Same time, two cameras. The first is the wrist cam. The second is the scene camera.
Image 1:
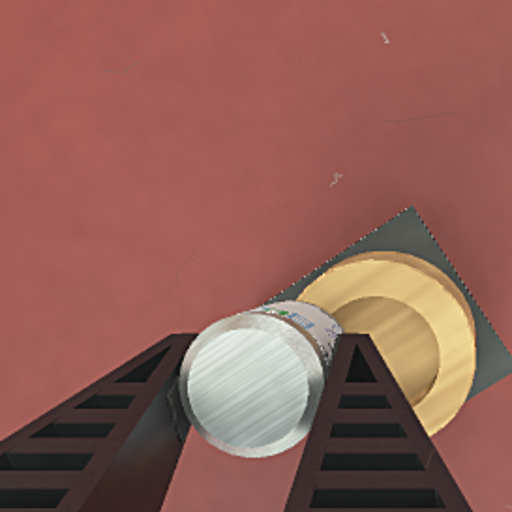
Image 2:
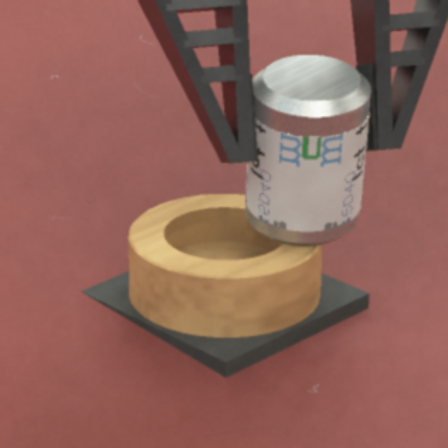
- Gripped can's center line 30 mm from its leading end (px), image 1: (249, 387)
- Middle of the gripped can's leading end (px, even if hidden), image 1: (297, 357)
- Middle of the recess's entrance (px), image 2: (225, 233)
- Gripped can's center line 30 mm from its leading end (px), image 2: (311, 81)
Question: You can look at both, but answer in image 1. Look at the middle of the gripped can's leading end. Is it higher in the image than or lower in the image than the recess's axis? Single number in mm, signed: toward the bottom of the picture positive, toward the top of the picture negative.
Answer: -0.3
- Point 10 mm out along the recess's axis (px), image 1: (369, 373)
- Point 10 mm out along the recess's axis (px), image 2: (226, 184)
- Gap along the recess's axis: 1.3 mm
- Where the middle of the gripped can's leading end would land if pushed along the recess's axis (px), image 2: (301, 227)
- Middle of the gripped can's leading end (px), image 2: (301, 221)
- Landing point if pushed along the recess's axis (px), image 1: (298, 355)
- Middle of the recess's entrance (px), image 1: (377, 357)
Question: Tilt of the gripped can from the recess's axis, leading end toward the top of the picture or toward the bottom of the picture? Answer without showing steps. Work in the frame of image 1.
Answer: Down
